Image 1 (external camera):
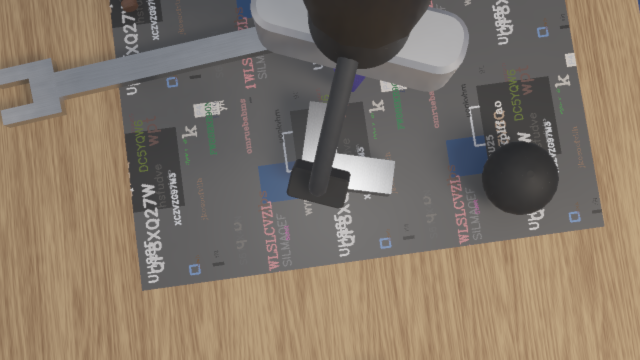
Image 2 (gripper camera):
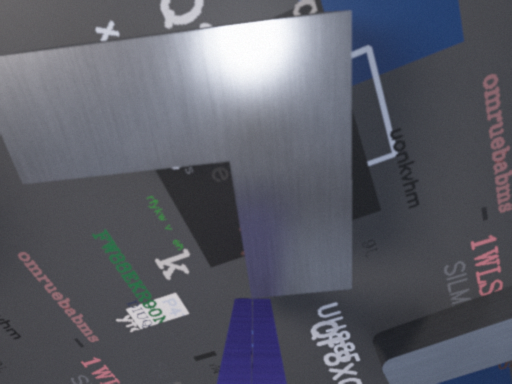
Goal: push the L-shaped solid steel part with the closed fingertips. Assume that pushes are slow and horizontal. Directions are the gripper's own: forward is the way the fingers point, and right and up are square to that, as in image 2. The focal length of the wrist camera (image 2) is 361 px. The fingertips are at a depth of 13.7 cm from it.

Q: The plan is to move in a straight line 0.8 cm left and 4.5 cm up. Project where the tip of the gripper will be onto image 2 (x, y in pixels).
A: (229, 204)

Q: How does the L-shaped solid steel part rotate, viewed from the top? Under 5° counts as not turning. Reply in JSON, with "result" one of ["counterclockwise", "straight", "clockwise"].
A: {"result": "straight"}
